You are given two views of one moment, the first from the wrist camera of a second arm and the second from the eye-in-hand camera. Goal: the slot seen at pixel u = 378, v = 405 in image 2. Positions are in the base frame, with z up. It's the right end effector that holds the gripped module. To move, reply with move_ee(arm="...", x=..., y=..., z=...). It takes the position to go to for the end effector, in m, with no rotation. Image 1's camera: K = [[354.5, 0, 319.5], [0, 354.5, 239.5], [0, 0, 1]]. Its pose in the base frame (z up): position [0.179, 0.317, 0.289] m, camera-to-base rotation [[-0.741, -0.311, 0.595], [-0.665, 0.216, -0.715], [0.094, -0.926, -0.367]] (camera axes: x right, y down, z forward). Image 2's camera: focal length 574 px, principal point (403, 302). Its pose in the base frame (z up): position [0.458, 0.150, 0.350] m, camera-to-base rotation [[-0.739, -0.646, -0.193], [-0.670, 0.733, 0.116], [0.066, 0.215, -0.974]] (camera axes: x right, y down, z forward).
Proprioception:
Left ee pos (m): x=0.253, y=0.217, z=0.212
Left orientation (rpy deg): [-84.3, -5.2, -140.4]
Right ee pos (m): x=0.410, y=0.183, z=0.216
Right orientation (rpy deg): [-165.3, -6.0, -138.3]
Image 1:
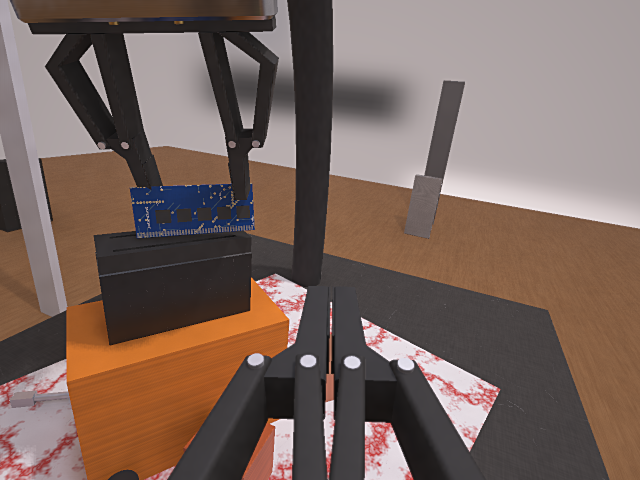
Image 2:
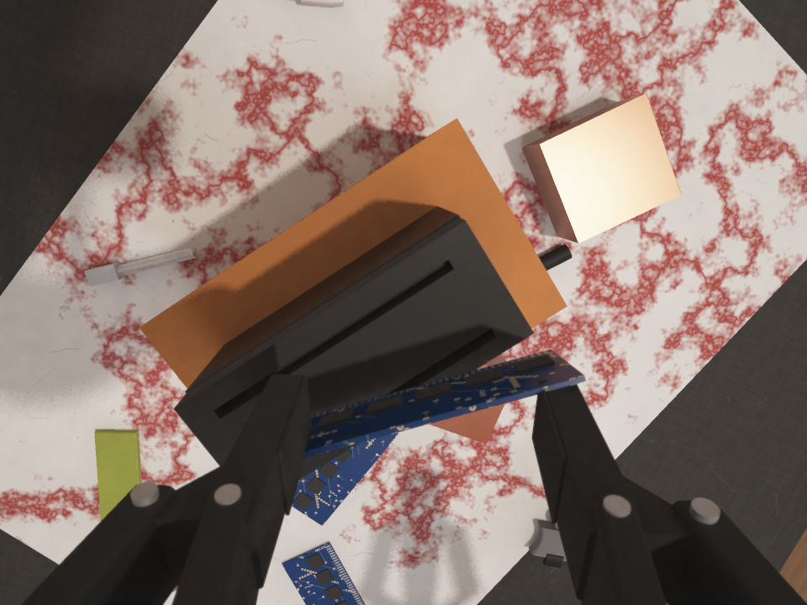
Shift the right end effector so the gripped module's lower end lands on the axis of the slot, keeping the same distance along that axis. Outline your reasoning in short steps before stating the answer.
Now at x=0.410, y=0.183, z=0.216
Move by x=0.004, y=0.013, z=0.000
x: 0.410 + 0.004 = 0.414
y: 0.183 + 0.013 = 0.196
z: 0.216 + 0.000 = 0.216
Answer: move_ee(arm="right", x=0.414, y=0.196, z=0.216)
